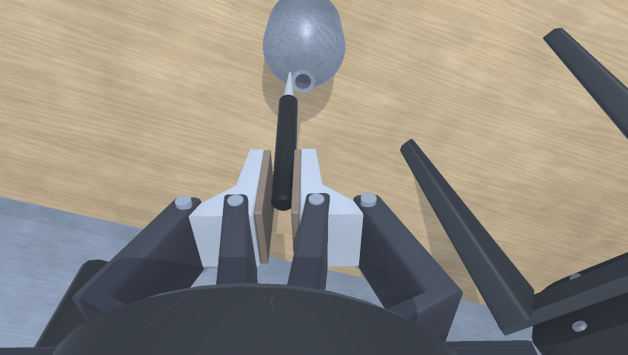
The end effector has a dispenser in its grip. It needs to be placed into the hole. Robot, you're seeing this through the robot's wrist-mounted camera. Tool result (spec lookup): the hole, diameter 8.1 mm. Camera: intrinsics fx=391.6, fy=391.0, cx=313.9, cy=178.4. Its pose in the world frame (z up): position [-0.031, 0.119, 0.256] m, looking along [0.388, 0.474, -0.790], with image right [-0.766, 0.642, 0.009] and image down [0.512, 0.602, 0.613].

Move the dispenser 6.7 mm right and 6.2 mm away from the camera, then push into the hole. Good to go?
Not yet. Swing the dispenser's tail end 11° toward the camera, pivoting on its leading end. Then make that move, and slide it straight in.
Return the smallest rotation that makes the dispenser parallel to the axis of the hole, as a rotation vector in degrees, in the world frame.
[9, -7, 0]
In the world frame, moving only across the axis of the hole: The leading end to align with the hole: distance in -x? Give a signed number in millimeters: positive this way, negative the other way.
0.3
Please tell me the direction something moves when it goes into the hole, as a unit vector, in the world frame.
[0.00, 0.00, -1.00]
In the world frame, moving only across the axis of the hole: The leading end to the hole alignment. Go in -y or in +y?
+y
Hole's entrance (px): (303, 81)
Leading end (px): (290, 72)
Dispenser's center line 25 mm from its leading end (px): (288, 105)
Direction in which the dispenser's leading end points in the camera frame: [-0.01, -0.76, 0.65]
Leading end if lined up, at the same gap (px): (302, 85)
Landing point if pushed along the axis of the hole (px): (290, 68)
